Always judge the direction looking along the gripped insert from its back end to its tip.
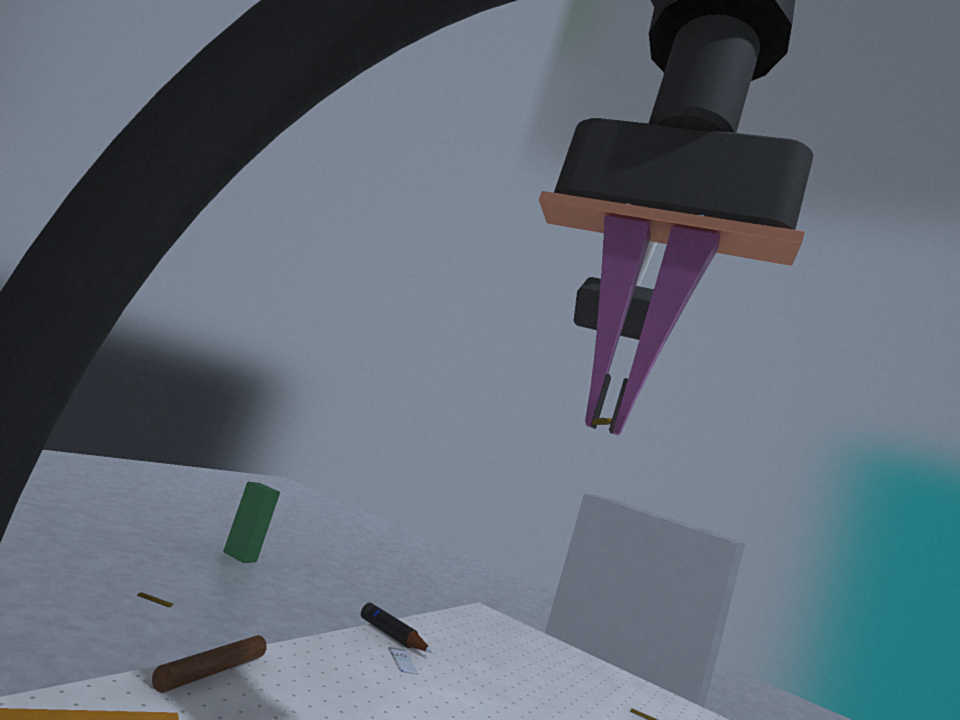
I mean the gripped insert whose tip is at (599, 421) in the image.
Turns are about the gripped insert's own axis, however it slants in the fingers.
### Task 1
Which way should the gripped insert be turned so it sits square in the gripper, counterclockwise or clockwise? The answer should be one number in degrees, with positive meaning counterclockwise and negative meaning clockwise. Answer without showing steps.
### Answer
+26.6

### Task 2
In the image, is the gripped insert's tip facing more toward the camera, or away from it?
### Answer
toward
